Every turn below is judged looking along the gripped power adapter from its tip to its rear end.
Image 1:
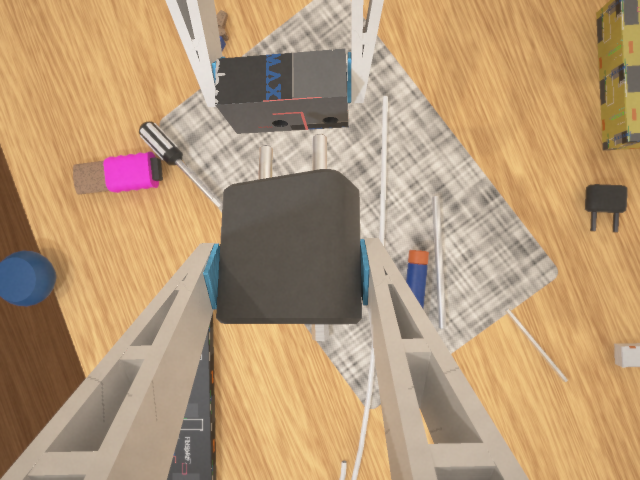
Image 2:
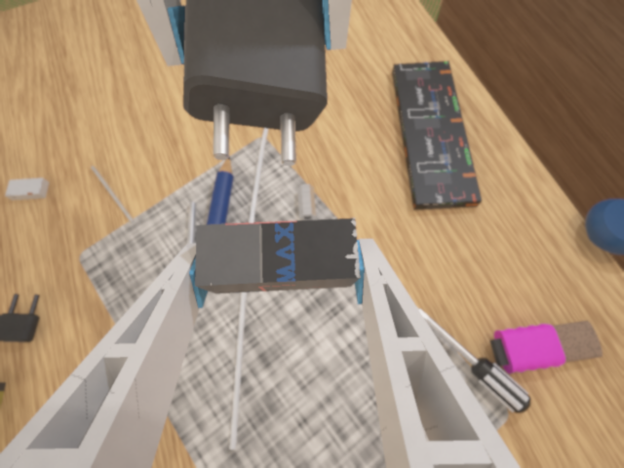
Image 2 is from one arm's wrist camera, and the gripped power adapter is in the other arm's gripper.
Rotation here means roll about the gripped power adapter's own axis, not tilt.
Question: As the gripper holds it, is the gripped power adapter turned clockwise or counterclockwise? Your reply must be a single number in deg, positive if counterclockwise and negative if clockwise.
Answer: -23
